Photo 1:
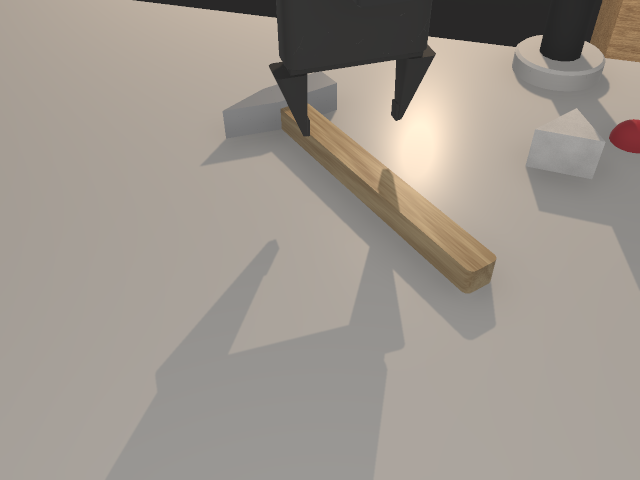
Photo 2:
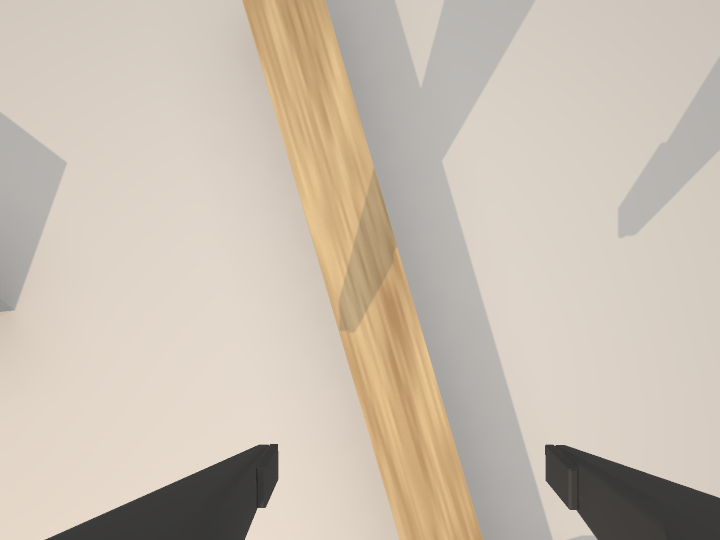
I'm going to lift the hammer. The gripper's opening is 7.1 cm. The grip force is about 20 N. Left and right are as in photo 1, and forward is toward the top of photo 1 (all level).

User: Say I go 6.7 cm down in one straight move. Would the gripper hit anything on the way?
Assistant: Yes
